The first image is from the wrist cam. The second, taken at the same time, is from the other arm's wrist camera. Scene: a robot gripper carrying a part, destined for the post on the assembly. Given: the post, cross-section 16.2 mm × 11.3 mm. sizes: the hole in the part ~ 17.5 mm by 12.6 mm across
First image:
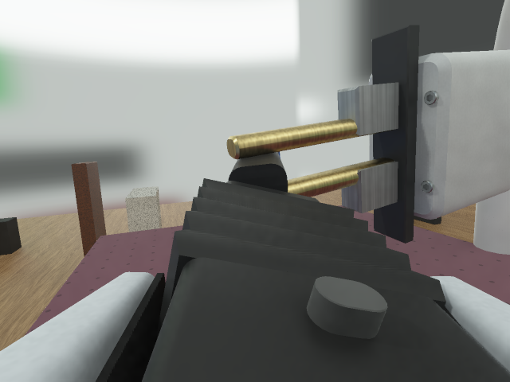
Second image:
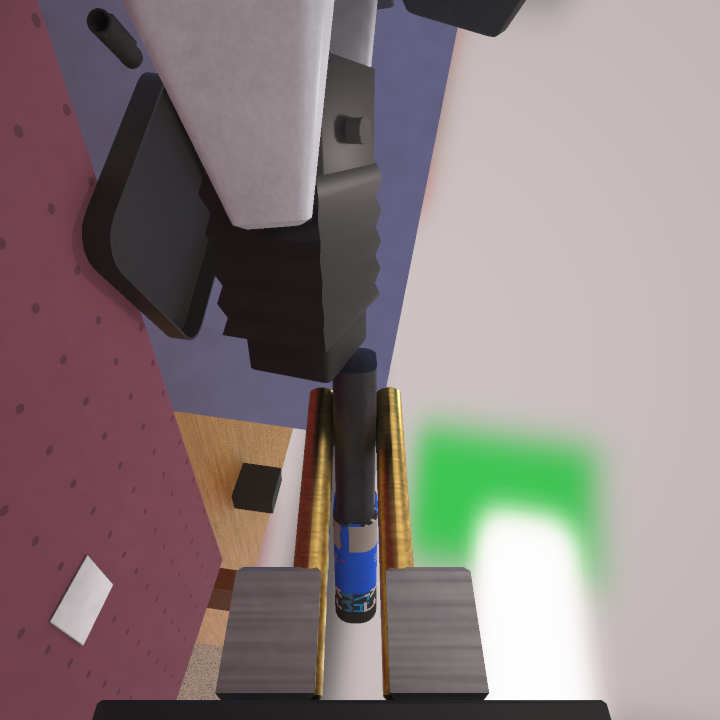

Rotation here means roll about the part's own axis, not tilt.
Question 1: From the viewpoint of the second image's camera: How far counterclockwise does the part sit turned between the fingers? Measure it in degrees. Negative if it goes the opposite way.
-13
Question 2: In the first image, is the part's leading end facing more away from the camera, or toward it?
away
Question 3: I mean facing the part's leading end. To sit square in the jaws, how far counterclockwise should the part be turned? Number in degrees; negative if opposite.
-13
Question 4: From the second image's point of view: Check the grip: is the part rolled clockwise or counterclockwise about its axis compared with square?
clockwise
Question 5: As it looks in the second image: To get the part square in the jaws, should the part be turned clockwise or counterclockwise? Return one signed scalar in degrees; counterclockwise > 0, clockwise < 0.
13
